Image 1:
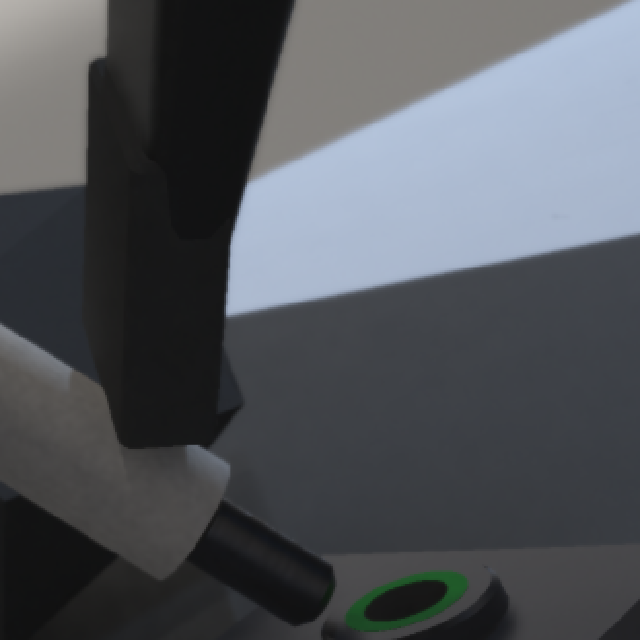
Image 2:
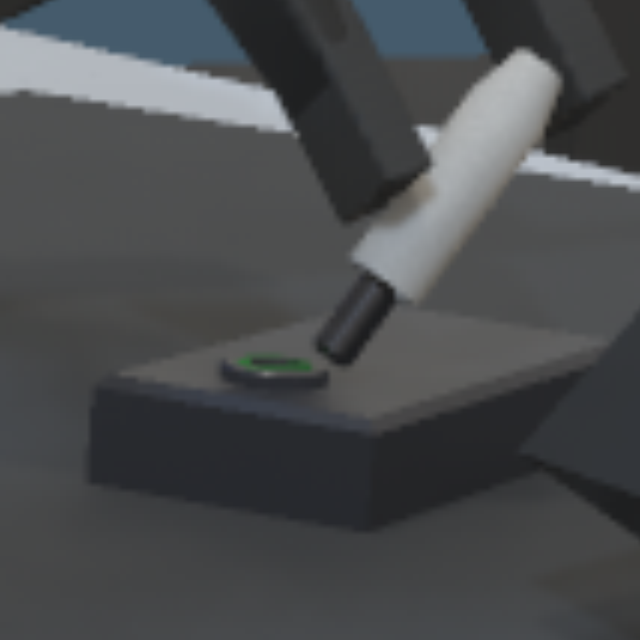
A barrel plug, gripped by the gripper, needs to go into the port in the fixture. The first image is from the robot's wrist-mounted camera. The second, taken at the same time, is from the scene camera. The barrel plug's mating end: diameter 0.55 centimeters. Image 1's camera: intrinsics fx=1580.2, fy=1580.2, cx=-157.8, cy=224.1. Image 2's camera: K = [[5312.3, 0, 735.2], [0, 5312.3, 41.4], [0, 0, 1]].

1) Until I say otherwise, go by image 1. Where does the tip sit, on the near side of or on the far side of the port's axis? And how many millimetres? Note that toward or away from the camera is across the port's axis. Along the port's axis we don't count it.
2.6 mm to the far side
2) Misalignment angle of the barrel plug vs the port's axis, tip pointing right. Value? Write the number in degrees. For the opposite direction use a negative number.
34
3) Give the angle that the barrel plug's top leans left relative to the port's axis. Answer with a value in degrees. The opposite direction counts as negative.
34
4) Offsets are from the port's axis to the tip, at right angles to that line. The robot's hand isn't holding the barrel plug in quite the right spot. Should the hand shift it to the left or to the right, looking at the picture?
It should shift it to the right.
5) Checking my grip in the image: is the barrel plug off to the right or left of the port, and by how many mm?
Left, 5.6 mm
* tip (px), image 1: (320, 600)
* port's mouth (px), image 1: (405, 601)
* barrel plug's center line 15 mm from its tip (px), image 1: (146, 492)
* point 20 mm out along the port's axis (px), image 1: (292, 348)
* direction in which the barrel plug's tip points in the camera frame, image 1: [0.85, 0.52, -0.07]
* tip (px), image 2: (327, 358)
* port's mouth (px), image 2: (275, 363)
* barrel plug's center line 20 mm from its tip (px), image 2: (427, 222)
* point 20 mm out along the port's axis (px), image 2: (288, 197)
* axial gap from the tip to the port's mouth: 1.2 mm
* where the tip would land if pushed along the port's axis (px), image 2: (327, 368)
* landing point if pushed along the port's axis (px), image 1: (327, 615)
